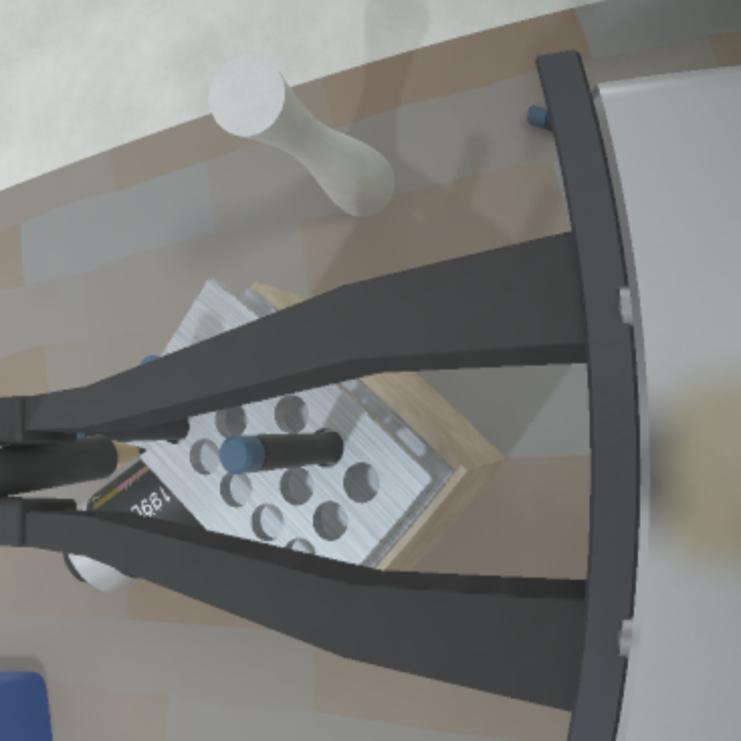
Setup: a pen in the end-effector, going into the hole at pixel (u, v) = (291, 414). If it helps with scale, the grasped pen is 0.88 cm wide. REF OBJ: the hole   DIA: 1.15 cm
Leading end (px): [144, 450]
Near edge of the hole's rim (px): [308, 413]
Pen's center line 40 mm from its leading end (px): [23, 468]
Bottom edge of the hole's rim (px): [291, 433]
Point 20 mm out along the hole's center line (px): [264, 413]
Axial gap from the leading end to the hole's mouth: 82.0 mm
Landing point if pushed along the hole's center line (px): [287, 442]
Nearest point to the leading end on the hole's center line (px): [149, 412]
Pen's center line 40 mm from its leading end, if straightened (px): [26, 457]

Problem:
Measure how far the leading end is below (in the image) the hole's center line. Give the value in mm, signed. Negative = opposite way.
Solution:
8.1

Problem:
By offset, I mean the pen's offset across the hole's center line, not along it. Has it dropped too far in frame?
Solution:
Yes

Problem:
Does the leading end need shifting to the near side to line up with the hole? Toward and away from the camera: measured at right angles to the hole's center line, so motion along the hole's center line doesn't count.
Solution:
Yes

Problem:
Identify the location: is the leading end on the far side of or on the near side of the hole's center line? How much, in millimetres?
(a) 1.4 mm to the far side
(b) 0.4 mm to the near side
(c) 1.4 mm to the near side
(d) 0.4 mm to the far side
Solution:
a

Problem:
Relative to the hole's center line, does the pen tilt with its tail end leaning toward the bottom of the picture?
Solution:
Yes

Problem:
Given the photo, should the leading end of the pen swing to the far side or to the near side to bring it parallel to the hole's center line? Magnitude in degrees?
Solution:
Far side, 1 degree

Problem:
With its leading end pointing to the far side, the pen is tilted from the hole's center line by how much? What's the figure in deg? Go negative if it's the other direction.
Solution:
-1
